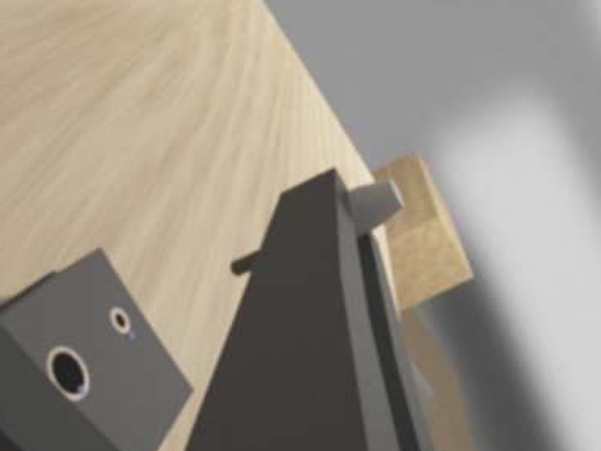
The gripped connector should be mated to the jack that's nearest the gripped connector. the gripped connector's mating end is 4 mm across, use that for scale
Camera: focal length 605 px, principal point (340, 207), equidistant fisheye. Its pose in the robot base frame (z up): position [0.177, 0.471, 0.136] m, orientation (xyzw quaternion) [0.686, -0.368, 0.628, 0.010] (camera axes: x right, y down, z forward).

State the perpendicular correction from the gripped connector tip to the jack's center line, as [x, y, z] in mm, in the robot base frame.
[3.7, -0.2, 0.0]
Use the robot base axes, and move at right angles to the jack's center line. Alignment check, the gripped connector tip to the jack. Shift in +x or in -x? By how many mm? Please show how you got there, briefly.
Move down in the image ≈ -1.7 mm, along [-0.49, -0.87, 0.00]
Move away from the camera ≈ 3.3 mm, along [0.87, -0.49, 0.00]
x: -1.7 × -0.49 + 3.3 × 0.87 = 3.7 mm
So: 3.7 mm +x
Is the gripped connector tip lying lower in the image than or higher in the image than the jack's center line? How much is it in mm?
1.7 mm lower
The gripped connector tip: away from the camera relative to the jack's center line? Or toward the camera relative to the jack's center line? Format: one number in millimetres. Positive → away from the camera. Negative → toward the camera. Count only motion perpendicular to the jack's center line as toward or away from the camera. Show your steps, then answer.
Tip at (233, 270), jack at (120, 320)
Gap along the axis ≈ 37.8 mm
Pushed straight in, it lands at (116, 329)
Its miss has a component of 7.2 px toward the camera
Scale that way ≈ 2.19 px/mm
Offset = 7.2 / 2.19 = 3.3 mm
So: -3.3
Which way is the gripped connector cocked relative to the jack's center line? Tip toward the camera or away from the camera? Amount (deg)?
1° toward
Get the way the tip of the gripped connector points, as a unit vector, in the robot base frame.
[0.00, 0.04, -1.00]
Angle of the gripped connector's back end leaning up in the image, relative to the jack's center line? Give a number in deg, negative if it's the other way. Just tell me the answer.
-2
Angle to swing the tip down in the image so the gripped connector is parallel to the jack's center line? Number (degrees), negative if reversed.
2
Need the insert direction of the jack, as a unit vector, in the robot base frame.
[0.00, 0.00, -1.00]
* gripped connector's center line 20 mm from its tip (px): (307, 235)
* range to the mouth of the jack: 16.4 cm
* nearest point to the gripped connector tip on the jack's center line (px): (234, 261)
